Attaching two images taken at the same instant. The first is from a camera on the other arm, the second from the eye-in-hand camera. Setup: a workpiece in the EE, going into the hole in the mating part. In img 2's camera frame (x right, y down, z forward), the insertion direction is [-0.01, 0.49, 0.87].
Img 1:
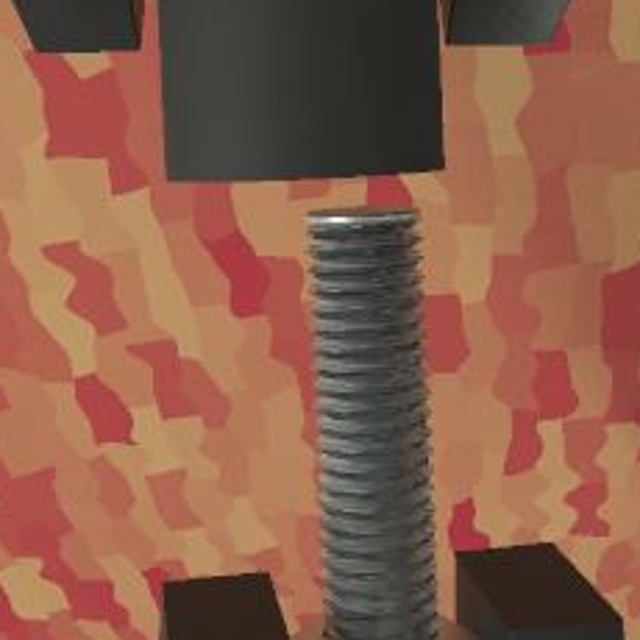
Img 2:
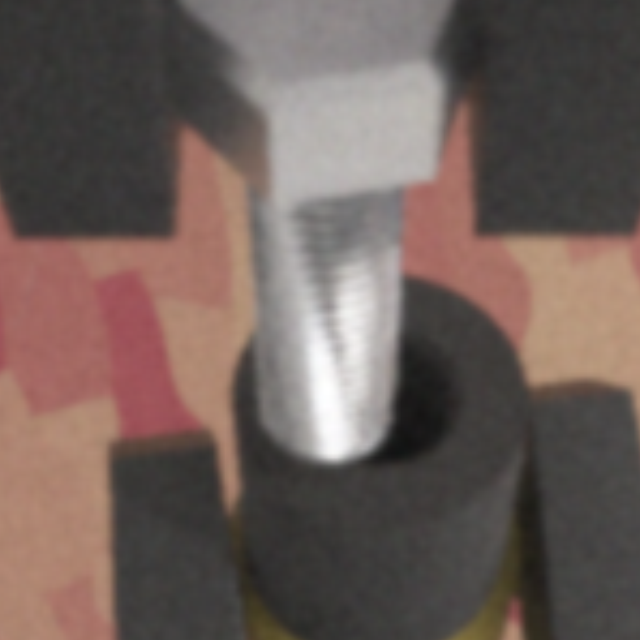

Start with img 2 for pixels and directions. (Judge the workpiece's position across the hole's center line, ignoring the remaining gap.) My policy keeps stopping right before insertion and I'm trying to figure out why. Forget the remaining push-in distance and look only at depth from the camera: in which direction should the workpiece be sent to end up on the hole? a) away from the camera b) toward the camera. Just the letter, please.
a
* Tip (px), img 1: x=362, y=209
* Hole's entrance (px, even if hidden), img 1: x=305, y=174
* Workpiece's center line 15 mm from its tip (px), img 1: x=372, y=436
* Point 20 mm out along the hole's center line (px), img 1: x=318, y=469
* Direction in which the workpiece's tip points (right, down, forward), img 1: [-0.04, -1.00, -0.03]
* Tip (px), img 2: x=326, y=407
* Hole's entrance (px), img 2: x=380, y=395
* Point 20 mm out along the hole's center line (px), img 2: x=389, y=199
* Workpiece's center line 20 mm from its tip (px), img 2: x=325, y=206
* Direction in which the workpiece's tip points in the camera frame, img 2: [-0.01, 0.49, 0.87]
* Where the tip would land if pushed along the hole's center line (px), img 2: x=326, y=427
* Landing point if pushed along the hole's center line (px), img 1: x=361, y=172
